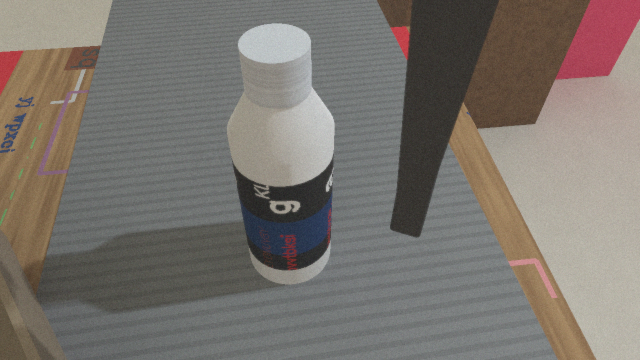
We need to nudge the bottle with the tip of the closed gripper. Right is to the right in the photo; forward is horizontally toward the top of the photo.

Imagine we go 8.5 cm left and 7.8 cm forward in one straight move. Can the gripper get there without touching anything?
No
